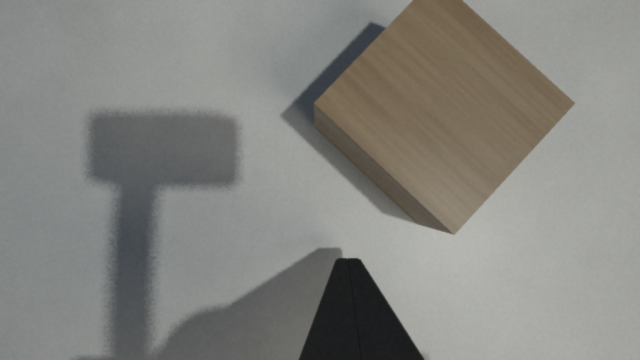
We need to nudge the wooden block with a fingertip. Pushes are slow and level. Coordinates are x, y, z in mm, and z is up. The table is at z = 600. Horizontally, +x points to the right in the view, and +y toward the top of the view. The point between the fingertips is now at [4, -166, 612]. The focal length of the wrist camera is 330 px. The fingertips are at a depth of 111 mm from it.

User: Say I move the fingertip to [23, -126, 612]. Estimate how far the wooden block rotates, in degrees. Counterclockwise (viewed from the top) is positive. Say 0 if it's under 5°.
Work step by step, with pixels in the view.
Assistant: The push goes from [347, 263] to [403, 146].
In the view, it goes mostly up.
The center of mass is at [425, 117]. Projected to the push's height, it's at [419, 121].
The push's line passes through the center of mass.
Pushing up, through the center of mass, slides it with almost no turn.
Answer: 0

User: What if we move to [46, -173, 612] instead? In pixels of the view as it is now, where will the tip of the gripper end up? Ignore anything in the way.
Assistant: [472, 284]
